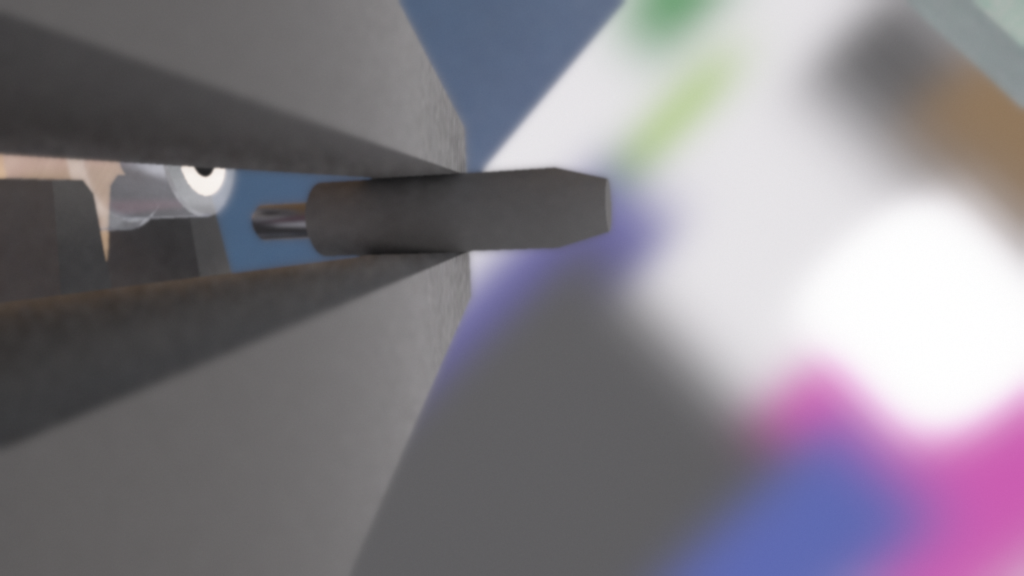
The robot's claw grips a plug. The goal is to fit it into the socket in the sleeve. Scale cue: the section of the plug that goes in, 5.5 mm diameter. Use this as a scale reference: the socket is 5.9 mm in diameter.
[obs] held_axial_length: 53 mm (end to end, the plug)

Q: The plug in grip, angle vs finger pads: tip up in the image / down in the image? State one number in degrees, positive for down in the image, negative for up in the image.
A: 1

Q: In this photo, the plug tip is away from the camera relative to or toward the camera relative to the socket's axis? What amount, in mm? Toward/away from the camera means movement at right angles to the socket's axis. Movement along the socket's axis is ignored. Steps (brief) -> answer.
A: Tip at (258, 223), socket at (202, 156)
Gap along the axis ≈ 3.4 mm
Pushed straight in, it lands at (238, 223)
Its miss has a component of 28.6 px away from the camera
Scale that way ≈ 3.88 px/mm
Offset = 28.6 / 3.88 = 7.4 mm
Answer: 7.4 mm away

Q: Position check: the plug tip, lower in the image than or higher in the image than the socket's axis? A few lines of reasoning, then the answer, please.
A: Tip at (258, 223), socket at (202, 156)
Gap along the axis ≈ 3.4 mm
Pushed straight in, it lands at (238, 223)
Its miss has a component of 69.0 px down in the image
Scale that way ≈ 6.93 px/mm
Offset = 69.0 / 6.93 = 10.0 mm
Answer: lower

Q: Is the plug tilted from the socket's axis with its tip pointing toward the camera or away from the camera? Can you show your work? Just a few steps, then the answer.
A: Tip at (258, 223)
50 mm back along its center line: (587, 206)
If it were straight, that would be at (590, 212)
The difference has a component of 2.2 px toward the camera
At about 0.67 px/mm, that's 2.2 / 0.67 = 3.3 mm
Its rear end leans asin(3.3 / 50) = 4° that way, so its tip points away from the camera
Answer: away
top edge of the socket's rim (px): (200, 134)
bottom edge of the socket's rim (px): (205, 177)
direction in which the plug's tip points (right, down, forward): [-0.97, 0.02, 0.25]
